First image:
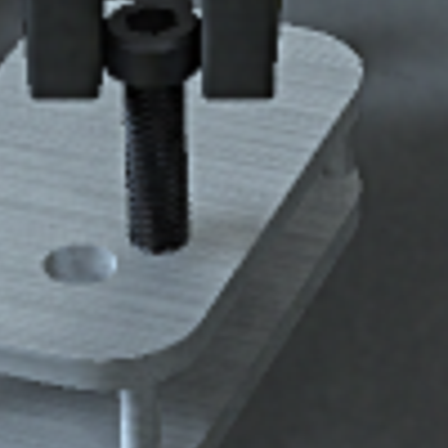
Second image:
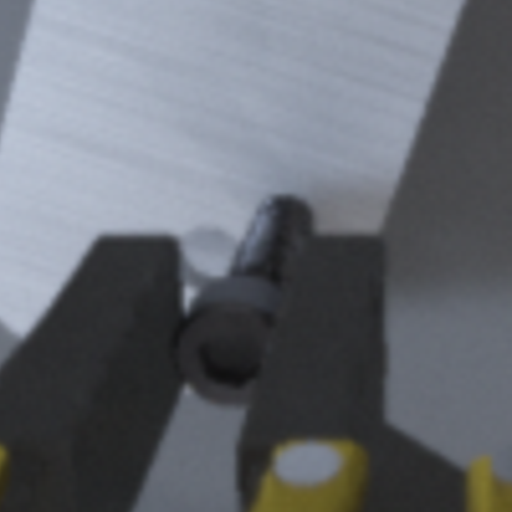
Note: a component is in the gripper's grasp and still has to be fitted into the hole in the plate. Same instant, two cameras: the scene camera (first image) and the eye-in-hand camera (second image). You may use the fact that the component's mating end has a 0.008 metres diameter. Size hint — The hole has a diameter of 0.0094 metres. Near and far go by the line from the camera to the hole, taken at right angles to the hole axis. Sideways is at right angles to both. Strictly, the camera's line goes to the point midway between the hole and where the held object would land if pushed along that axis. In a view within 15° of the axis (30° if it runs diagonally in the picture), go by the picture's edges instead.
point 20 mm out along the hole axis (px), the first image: [74, 128]

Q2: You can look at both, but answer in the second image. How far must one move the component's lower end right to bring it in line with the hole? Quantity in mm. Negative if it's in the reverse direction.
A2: -6.8

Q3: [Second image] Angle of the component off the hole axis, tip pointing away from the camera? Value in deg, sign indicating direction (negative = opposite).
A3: -0.4
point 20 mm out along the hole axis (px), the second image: [169, 344]
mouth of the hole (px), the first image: [79, 264]
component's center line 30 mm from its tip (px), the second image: [234, 350]
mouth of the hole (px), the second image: [209, 260]
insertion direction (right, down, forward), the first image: [0.04, 0.78, 0.62]
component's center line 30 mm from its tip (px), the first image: [152, 32]
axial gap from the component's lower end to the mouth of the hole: 0.2 mm
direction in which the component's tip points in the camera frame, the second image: [0.02, -0.29, 0.96]

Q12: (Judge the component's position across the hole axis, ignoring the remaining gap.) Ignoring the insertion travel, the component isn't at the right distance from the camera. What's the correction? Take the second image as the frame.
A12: Move it farther from the camera.

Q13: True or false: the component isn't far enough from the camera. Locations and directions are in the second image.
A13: True
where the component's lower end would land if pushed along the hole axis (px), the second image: [285, 220]
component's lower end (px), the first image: [159, 238]
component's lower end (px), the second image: [285, 221]
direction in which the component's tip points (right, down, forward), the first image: [0.06, 0.78, 0.63]
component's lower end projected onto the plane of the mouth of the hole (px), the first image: [159, 240]

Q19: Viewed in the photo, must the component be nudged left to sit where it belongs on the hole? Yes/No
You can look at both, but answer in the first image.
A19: Yes

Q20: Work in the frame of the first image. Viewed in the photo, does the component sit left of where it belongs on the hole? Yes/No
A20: No

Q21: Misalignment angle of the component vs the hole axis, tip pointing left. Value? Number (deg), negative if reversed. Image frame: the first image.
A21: -0.7
